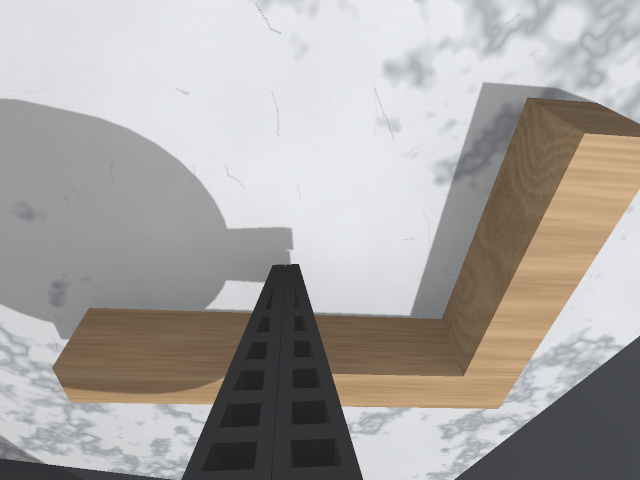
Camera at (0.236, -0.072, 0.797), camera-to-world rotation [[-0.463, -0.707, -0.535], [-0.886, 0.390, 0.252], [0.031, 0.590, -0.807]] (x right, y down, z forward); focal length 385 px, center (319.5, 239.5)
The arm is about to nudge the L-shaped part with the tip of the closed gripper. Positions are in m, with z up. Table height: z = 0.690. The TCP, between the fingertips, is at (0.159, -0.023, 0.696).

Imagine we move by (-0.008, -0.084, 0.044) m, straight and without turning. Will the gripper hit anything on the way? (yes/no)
no

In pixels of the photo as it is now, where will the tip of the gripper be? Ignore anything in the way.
(637, 300)

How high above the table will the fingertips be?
0.050 m
